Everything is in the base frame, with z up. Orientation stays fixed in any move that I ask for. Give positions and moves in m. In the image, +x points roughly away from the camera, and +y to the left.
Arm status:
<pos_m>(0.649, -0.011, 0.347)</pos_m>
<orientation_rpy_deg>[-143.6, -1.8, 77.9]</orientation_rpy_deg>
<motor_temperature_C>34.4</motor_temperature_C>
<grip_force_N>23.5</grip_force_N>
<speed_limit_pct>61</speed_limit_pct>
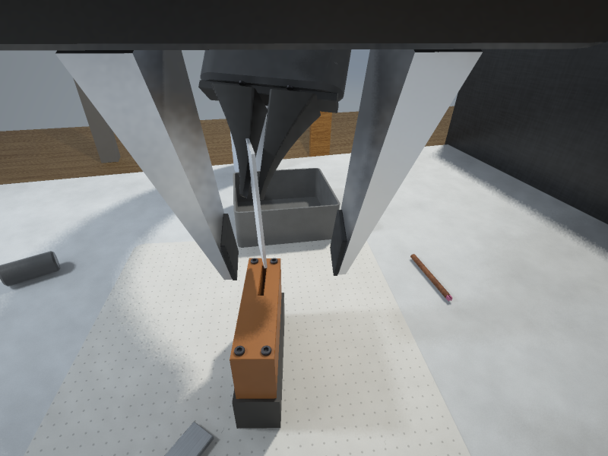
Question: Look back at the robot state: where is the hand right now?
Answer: (0.649, -0.011, 0.347)
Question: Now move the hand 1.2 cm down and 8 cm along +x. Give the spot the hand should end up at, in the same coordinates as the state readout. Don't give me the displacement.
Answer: (0.729, -0.011, 0.335)
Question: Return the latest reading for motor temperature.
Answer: 34.4 C
